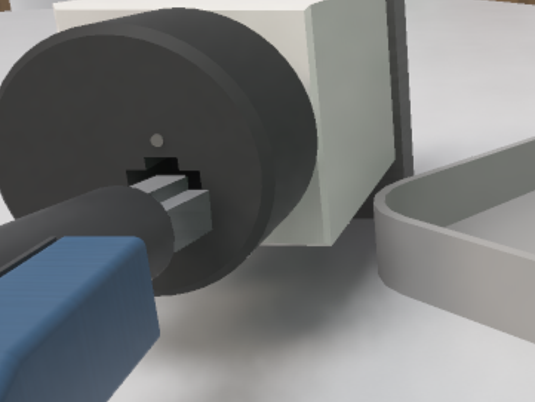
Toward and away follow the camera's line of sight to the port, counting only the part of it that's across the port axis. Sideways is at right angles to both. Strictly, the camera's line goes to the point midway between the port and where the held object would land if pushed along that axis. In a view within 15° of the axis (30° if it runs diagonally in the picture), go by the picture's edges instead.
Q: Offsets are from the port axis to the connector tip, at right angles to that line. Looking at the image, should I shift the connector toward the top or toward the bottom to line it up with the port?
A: Shift it toward the top of the image.
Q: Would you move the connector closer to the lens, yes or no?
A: No
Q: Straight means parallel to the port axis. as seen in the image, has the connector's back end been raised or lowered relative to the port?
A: it's been raised.
